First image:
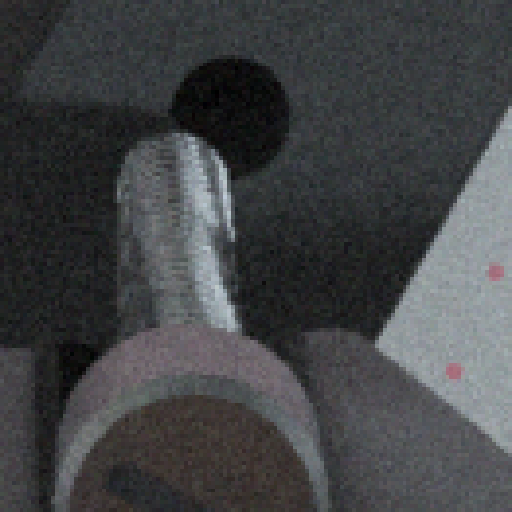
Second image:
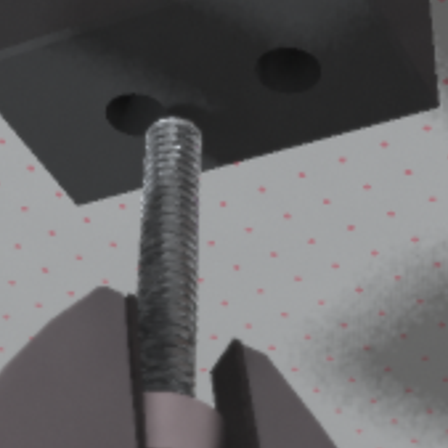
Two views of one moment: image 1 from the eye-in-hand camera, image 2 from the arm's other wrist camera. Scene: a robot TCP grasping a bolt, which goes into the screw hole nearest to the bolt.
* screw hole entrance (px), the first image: (229, 117)
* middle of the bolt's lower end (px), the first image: (172, 181)
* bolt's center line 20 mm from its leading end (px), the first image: (181, 336)
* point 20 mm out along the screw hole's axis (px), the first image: (267, 246)
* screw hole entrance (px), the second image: (136, 115)
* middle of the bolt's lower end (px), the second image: (173, 134)
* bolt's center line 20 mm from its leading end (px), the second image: (166, 303)
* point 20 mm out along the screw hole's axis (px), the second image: (112, 277)
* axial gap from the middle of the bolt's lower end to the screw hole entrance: 2.6 mm
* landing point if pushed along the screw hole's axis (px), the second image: (176, 115)
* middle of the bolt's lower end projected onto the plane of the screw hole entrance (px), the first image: (168, 165)

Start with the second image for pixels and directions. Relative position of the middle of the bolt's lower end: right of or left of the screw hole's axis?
right

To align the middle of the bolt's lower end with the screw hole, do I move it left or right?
left

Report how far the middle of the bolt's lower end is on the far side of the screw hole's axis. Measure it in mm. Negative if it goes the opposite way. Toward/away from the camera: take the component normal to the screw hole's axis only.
-0.9

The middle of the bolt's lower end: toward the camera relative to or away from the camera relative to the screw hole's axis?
toward

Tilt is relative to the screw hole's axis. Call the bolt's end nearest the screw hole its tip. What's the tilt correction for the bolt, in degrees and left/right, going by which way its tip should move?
3° right

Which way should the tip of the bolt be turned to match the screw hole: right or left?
Right

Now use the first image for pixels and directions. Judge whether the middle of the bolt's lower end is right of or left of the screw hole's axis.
left

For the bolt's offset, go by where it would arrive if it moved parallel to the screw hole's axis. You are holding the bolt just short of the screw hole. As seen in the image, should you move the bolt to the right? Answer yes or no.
Yes
